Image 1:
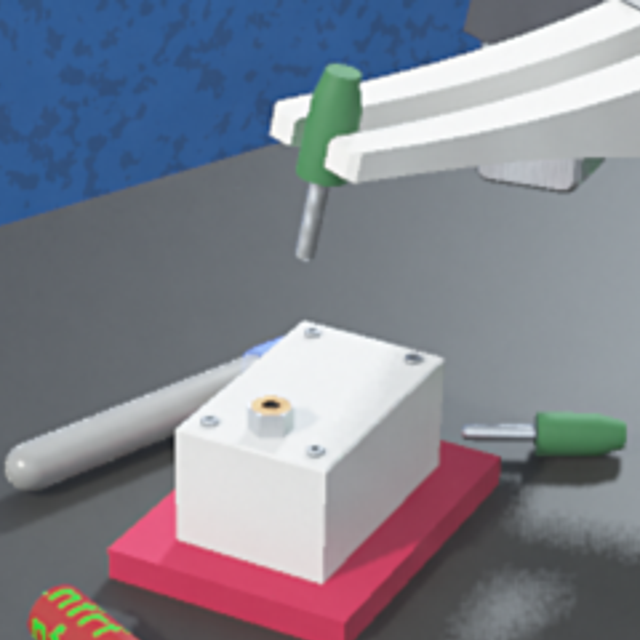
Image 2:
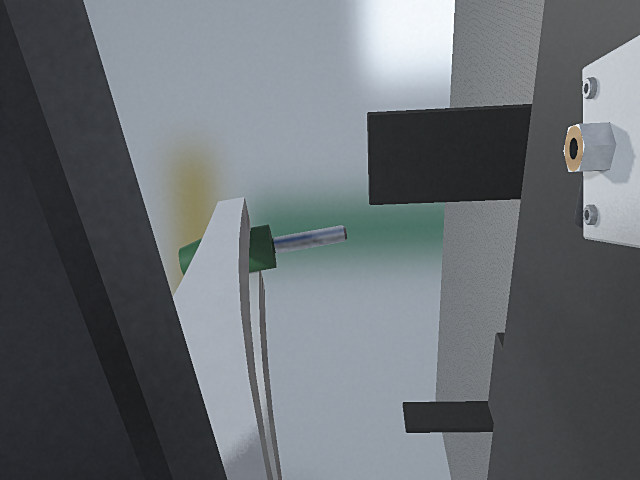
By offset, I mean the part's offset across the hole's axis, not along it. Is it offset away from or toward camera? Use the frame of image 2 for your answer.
Away
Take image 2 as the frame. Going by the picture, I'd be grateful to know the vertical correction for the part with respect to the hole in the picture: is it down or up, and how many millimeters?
Up, 16.4 mm
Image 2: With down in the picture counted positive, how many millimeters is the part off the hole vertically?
16.4 mm
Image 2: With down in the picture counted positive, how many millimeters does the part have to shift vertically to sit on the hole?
-16.4 mm
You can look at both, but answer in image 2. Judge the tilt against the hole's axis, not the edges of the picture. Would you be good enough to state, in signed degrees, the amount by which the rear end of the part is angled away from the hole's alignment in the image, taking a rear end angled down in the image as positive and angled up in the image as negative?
+8°
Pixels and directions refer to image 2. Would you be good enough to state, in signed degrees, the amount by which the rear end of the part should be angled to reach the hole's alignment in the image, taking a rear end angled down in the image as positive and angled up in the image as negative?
-8°
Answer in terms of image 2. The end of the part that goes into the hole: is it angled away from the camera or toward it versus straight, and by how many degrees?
Away from the camera, 6°
